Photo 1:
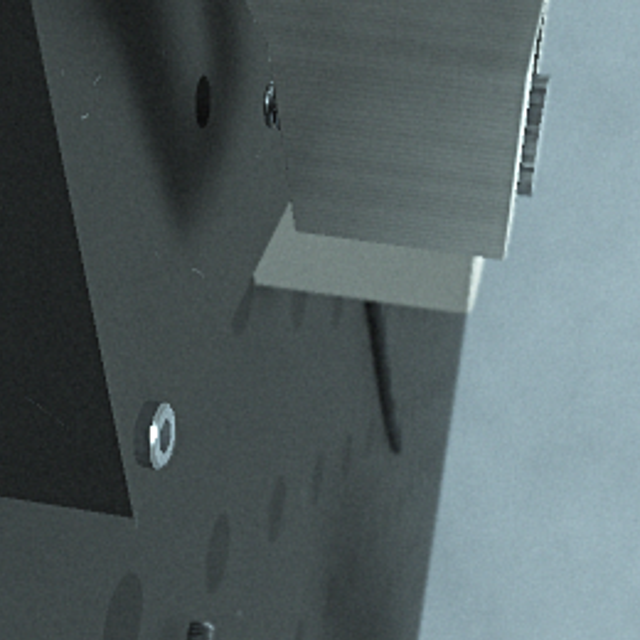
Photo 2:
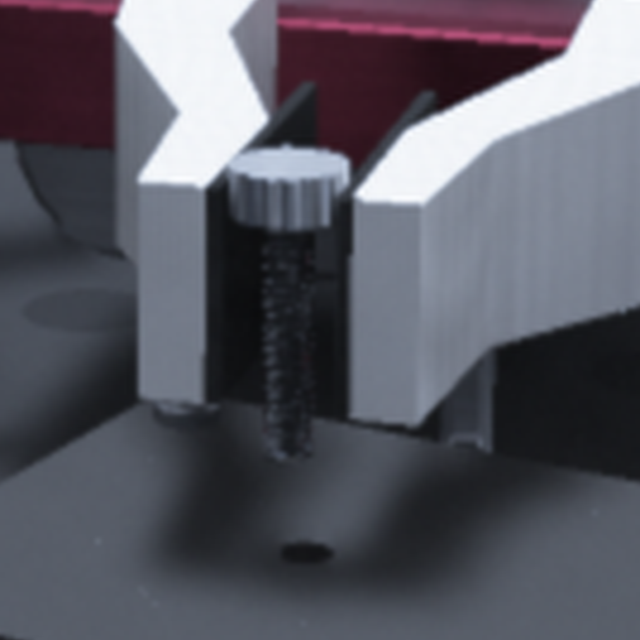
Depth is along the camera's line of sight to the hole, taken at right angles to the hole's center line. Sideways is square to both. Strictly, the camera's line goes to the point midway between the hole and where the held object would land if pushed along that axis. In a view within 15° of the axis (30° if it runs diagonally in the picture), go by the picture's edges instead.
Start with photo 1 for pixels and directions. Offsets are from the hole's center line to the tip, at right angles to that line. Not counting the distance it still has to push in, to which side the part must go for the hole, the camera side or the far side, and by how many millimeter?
To the far side, 3.1 mm.
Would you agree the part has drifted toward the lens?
Yes
